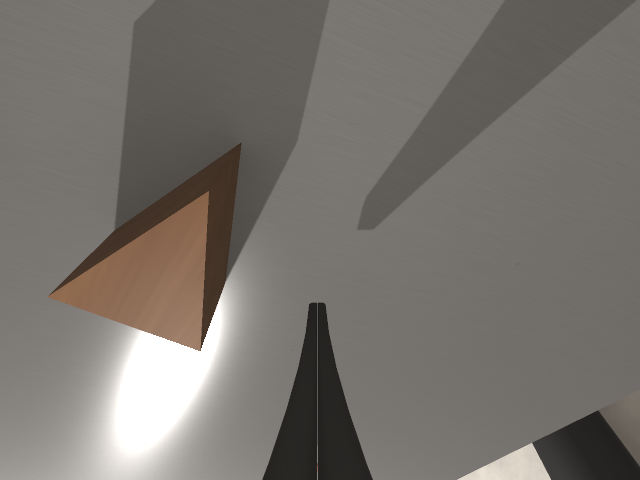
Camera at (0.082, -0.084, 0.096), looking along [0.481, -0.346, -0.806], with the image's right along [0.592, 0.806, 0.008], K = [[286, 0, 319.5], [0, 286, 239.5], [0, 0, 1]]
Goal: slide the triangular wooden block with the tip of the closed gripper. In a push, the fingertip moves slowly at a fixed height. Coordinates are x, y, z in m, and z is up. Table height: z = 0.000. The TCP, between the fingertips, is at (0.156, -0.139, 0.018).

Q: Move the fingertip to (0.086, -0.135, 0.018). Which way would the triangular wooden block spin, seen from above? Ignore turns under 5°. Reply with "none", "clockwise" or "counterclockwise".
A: counterclockwise
